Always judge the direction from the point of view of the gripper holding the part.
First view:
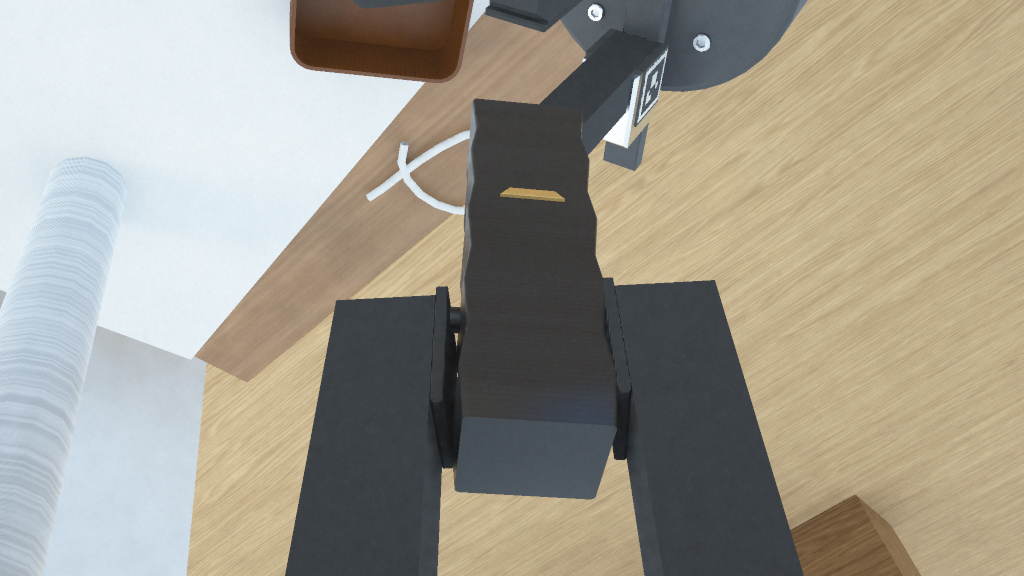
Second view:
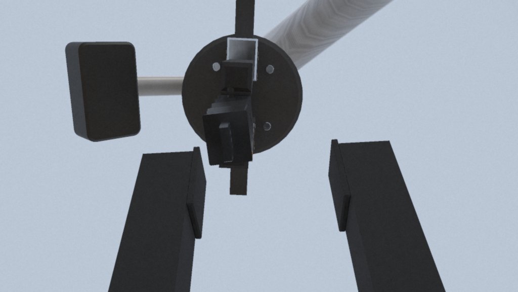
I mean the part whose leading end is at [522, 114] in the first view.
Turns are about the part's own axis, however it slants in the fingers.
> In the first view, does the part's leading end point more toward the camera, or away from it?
Away
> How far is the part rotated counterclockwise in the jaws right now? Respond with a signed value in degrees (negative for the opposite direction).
-9.1
